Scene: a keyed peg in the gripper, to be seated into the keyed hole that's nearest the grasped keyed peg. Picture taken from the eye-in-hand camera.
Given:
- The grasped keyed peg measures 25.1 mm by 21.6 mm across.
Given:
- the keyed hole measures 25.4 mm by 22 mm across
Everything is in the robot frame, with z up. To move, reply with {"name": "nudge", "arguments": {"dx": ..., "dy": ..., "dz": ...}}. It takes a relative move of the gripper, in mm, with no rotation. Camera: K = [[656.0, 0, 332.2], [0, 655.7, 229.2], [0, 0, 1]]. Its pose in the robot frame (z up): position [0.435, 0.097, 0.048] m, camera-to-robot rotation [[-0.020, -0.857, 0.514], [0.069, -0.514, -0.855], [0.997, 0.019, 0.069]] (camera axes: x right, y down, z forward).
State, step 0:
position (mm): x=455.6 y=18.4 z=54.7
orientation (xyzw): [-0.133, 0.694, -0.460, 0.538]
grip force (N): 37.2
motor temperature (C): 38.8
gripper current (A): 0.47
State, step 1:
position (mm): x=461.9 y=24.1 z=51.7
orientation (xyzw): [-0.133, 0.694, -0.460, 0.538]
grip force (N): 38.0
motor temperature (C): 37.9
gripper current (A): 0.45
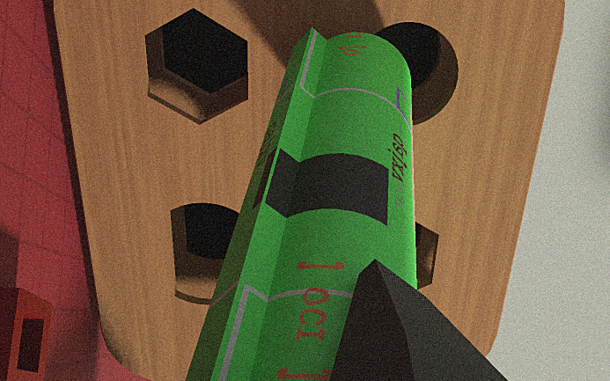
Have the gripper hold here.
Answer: {"name": "nudge", "arguments": {"dx": 0.0, "dy": 0.0, "dz": 0.0}}

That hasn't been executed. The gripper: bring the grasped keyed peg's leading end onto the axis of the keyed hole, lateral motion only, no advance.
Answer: {"name": "nudge", "arguments": {"dx": 0.4, "dy": 0.6, "dz": 10.5}}
